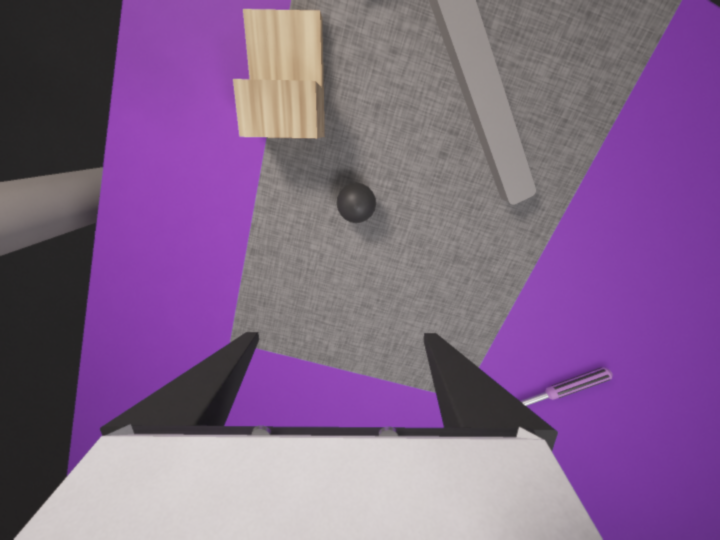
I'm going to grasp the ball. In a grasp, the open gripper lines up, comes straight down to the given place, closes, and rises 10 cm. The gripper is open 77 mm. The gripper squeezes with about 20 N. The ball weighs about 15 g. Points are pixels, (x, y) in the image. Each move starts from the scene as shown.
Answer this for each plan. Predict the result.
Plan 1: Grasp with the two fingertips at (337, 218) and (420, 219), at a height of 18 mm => A finger catches its edge, and pushes it aside.
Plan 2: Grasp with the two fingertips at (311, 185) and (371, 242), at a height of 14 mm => A finger catches its edge, and pushes it aside.
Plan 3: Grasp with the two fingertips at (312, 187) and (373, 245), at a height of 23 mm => It slips out as the fingers close.
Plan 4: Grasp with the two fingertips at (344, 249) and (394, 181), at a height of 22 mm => It slips out as the fingers close.
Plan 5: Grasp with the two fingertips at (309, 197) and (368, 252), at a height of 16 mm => The fingers miss it, and close on air.
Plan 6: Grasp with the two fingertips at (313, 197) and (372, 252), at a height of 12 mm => The fingers miss it, and close on air.
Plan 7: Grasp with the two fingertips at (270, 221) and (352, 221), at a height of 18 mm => A finger hits the ball on the way in.
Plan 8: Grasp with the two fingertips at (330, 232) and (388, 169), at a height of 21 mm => It's held firmly, and lifts cleanly.
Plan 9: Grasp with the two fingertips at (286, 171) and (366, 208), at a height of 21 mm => A finger hits the ball on the way in.
